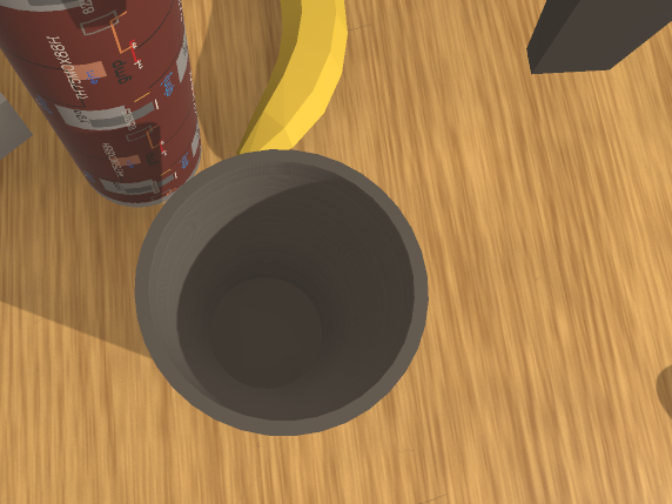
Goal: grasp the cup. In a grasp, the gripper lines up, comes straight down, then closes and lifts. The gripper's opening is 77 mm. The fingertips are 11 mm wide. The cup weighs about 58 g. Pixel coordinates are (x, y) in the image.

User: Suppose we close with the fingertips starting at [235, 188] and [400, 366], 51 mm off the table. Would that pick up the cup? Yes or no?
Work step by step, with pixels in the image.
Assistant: Way in: clear.
The fingers overlap it by 36 mm from their tips.
Width at the pads: 69 mm
Once gripped, the pads press on it about 10° from head-on.
Weight: about 58 g
Center of mass: [271, 315], 18 mm horizontally from the middle of where it's gripped
The pads can hold that.
Answer: Yes
